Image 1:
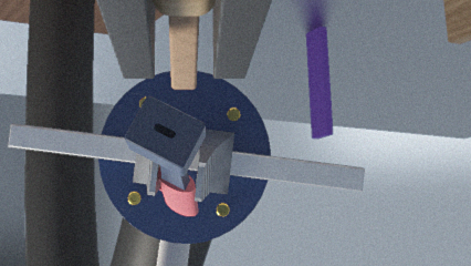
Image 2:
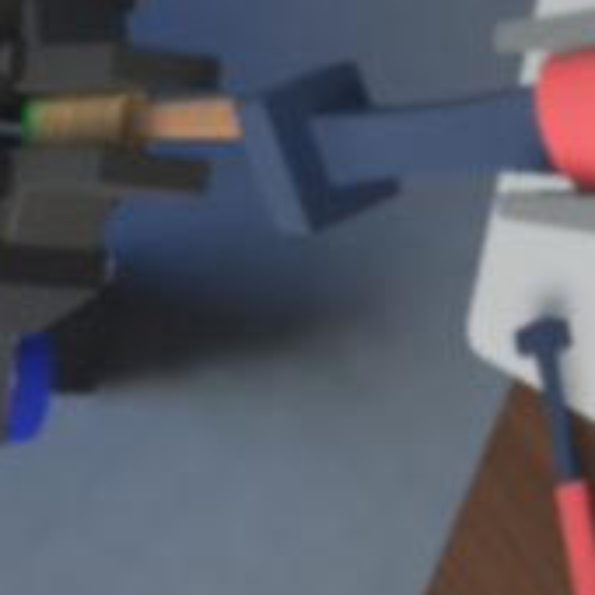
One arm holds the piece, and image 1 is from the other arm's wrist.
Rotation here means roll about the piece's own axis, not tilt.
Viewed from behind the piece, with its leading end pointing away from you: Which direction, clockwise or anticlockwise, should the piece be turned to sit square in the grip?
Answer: clockwise
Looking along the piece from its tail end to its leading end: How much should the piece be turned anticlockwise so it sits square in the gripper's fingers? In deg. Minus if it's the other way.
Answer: -21
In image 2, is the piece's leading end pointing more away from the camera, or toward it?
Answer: away
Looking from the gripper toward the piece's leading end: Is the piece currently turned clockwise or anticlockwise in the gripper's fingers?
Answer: anticlockwise
